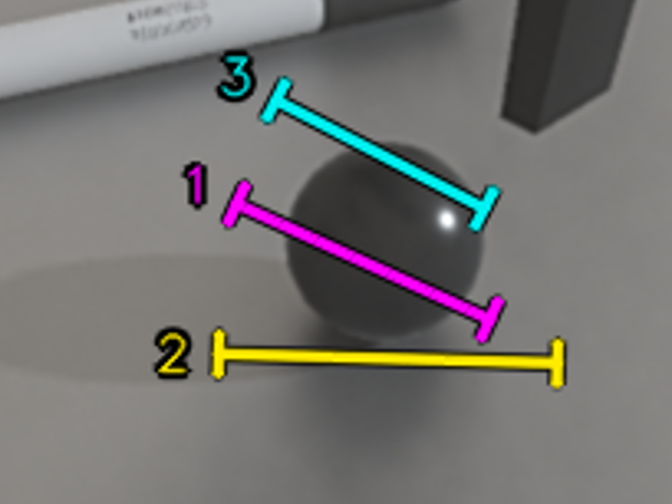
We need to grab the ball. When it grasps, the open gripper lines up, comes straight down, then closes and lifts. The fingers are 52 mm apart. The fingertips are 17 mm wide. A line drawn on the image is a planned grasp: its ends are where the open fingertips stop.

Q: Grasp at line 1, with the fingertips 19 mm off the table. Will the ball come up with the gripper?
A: Yes
